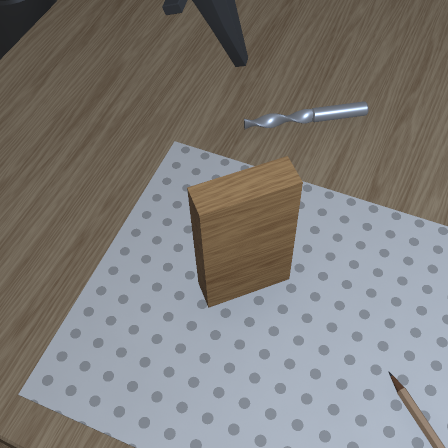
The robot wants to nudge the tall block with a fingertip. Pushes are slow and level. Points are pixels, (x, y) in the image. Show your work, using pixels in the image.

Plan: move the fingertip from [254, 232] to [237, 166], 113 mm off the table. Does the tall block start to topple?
Center of mass: [244, 238]
The push is 113 mm up, and the edge of the base is 13 mm past the center of mass.
Tipping takes table friction over about 0.1, and most tables have more.
Answer: Yes
